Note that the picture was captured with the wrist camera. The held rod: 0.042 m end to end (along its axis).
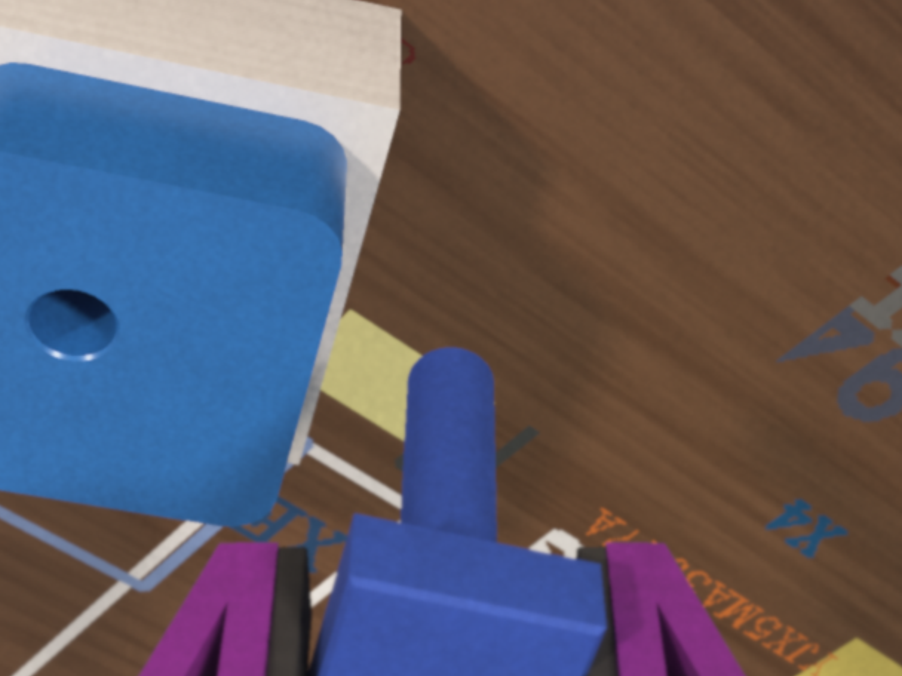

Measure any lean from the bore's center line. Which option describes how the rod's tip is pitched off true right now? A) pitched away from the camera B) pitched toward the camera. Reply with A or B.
A
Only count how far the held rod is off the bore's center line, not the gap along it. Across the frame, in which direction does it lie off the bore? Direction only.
right
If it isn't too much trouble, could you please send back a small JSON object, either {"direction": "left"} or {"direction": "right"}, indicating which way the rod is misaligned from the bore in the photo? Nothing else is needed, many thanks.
{"direction": "right"}
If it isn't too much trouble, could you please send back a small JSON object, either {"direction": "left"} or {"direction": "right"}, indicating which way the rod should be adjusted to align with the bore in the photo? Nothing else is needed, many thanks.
{"direction": "left"}
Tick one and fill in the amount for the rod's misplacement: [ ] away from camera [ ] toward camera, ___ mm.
Toward camera, 8 mm
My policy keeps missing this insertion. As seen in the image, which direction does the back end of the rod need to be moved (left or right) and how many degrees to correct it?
Right, 2 degrees
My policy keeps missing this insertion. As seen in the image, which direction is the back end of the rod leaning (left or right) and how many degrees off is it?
Left, 2 degrees
